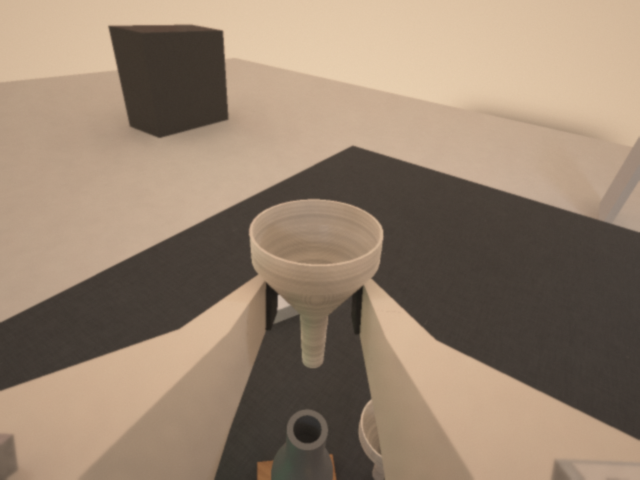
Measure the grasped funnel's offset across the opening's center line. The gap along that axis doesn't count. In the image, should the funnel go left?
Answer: No
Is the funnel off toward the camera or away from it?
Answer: away
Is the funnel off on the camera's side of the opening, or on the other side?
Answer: the other side
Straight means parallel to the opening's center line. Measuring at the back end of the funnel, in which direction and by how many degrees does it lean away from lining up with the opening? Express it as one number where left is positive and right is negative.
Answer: +3°
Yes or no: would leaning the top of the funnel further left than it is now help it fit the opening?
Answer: no
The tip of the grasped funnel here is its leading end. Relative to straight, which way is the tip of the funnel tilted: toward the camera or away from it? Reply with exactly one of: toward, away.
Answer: toward
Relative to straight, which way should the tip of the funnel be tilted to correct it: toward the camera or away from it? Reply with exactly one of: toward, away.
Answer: away
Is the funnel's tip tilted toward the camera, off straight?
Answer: Yes.
